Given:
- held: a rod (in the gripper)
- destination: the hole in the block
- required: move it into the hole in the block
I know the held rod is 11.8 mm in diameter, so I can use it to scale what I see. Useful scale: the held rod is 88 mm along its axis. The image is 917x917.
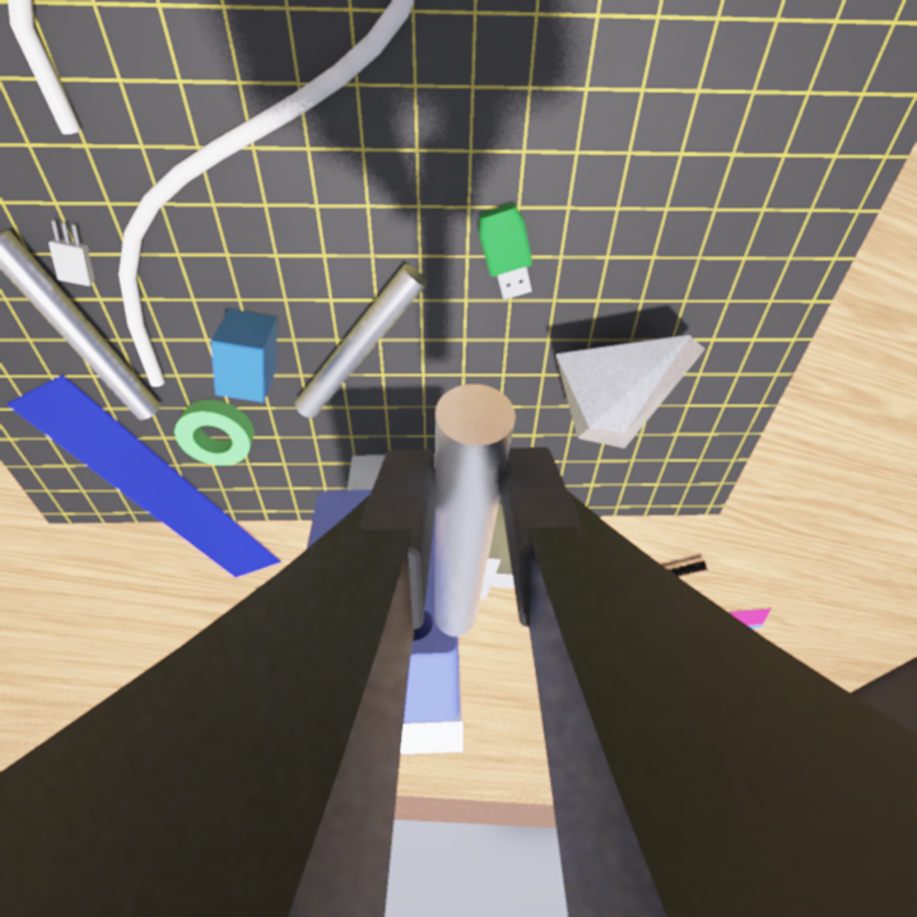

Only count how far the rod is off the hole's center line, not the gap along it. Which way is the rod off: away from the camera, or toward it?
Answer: toward
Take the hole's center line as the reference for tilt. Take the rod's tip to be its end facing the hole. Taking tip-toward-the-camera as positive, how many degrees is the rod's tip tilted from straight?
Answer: -12 degrees
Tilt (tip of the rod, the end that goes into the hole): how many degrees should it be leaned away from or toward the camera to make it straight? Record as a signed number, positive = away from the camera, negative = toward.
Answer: -12°
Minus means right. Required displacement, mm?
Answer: 12.5 mm
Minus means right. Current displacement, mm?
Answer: -12.5 mm
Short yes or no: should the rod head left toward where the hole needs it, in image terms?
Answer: Yes
